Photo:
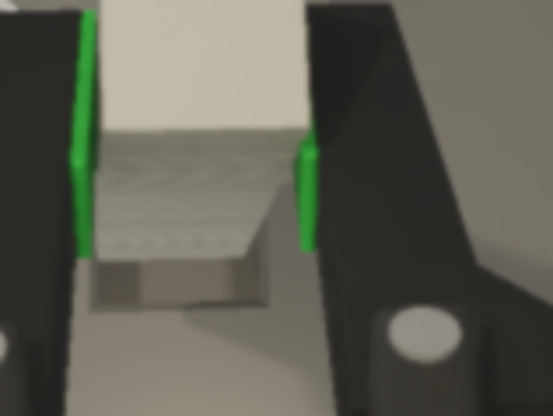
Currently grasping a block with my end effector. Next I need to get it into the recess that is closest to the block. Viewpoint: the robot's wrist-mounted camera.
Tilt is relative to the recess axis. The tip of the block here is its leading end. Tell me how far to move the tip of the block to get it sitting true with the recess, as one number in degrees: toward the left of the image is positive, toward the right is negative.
-4°

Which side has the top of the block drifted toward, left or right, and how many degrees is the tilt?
Right, 4°

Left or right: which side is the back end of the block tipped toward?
Right

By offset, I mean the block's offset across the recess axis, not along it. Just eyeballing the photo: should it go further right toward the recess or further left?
It should go further right.

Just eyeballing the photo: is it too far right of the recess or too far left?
It's too far left.
